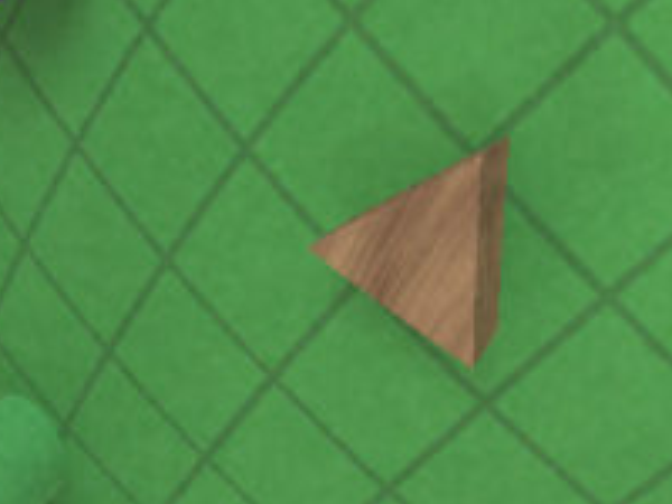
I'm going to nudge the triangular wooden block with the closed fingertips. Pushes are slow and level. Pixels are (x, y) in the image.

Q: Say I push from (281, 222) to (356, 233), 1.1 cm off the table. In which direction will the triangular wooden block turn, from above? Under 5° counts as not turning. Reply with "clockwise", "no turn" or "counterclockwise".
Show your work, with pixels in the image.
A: In the image, it goes mostly right.
The center of mass is at (433, 244).
The push's line passes through the center of mass.
Pushing right, through the center of mass, slides it with almost no turn.
Answer: no turn
